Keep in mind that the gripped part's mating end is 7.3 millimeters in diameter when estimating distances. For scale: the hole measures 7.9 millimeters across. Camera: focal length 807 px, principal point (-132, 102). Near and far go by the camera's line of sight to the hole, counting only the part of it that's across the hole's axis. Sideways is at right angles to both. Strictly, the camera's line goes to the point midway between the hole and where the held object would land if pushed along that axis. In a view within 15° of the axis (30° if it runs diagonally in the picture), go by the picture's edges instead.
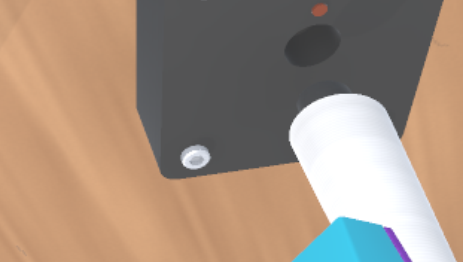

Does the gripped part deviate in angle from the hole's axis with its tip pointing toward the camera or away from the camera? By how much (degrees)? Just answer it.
11° away
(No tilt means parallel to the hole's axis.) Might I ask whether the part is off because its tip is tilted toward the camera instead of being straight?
No
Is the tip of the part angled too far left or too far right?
Too far right
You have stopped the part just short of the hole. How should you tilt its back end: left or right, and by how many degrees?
Right, 4°
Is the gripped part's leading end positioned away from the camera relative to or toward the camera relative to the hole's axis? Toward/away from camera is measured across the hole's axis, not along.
away
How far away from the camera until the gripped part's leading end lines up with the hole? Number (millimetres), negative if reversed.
-4.8
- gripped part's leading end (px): (324, 100)
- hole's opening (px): (312, 46)
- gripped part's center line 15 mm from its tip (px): (355, 165)
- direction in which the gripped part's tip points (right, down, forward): [0.18, -0.57, 0.80]
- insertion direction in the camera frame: [0.00, -0.66, 0.75]
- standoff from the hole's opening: 6.0 mm
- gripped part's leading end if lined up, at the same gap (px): (330, 71)
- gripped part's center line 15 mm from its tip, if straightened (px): (372, 175)
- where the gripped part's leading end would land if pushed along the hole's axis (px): (307, 74)
